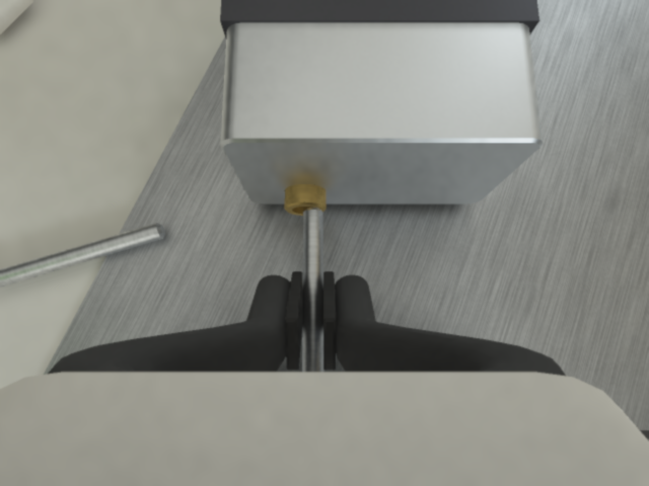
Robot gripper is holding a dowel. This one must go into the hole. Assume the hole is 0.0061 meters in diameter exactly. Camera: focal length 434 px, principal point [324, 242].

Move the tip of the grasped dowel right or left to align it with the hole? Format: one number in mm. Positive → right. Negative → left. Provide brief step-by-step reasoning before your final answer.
Tip at [313, 209], hole at [305, 210]
Gap along the axis ≈ 1.1 mm
Pushed straight in, it lands at [313, 204]
Its miss has a component of 8.1 px right
Scale that way ≈ 4.39 px/mm
Offset = 8.1 / 4.39 = 1.8 mm
Final answer: -1.8

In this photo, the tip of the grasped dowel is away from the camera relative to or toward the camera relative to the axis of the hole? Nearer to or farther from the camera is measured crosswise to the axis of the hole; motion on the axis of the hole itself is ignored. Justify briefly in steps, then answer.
Tip at [313, 209], hole at [305, 210]
Gap along the axis ≈ 1.1 mm
Pushed straight in, it lands at [313, 204]
Its miss has a component of 5.7 px toward the camera
Scale that way ≈ 1.31 px/mm
Offset = 5.7 / 1.31 = 4.4 mm
Final answer: Toward

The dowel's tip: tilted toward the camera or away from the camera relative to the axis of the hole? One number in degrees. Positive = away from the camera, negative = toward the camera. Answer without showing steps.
0

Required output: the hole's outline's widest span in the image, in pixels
26

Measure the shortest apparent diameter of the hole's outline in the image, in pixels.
8

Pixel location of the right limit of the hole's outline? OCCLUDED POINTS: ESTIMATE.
[318, 210]

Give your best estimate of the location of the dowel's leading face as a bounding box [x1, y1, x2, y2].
[306, 207, 319, 211]

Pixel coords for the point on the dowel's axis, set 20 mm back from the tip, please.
[313, 299]

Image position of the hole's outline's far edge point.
[305, 214]

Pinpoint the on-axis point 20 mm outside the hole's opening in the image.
[304, 296]

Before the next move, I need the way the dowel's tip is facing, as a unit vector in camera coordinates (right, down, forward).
[0.00, -0.97, 0.22]
